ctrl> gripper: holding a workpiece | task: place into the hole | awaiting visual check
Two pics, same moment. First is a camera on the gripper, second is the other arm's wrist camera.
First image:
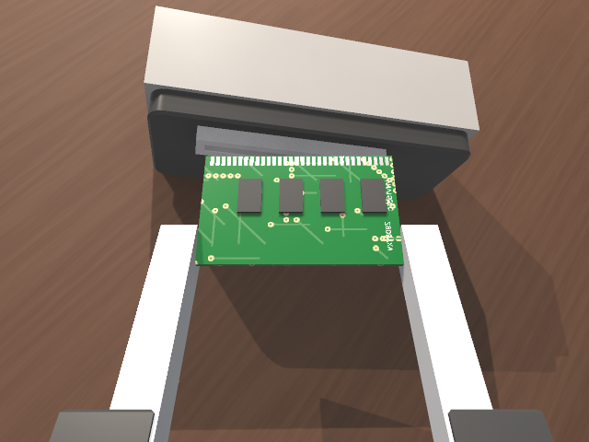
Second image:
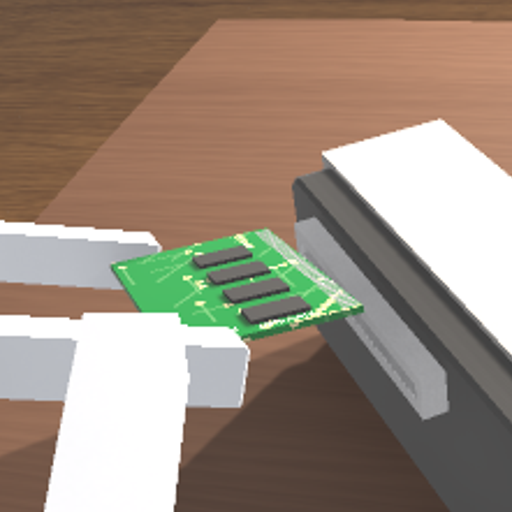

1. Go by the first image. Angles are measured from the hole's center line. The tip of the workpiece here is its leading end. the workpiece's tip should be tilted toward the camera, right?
yes

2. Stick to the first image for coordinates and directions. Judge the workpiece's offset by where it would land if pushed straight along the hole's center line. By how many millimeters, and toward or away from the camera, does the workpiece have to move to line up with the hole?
15 mm away from the camera.

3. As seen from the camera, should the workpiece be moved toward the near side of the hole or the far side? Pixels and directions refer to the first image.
far

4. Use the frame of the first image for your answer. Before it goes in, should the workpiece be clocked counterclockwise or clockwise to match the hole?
clockwise

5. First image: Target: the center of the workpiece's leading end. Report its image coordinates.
(298, 157)

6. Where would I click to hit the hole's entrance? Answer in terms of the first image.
(292, 158)

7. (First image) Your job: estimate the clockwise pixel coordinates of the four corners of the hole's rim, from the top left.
(205, 145), (375, 165), (372, 169), (204, 150)

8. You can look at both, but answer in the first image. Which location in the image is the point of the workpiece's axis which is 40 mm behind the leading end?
(299, 261)

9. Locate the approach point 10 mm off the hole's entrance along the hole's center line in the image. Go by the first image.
(292, 180)

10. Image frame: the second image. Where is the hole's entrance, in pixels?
(352, 312)

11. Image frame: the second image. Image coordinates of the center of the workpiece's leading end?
(311, 265)

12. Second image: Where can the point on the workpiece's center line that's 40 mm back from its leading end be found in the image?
(141, 305)

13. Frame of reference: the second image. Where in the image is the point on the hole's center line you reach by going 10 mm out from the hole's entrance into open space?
(313, 325)

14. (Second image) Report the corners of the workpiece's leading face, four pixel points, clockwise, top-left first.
(269, 229), (361, 303), (362, 310), (269, 235)

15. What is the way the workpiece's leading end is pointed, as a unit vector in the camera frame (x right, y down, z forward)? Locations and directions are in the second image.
[0.92, -0.23, 0.31]

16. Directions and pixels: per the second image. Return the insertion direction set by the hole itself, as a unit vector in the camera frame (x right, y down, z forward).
[0.91, -0.30, 0.28]

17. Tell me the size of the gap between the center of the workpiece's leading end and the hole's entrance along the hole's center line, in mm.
8 mm

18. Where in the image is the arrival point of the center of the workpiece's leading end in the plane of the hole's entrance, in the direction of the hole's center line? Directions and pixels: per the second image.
(343, 255)

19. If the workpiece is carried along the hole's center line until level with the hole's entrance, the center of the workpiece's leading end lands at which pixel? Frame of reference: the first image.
(298, 137)
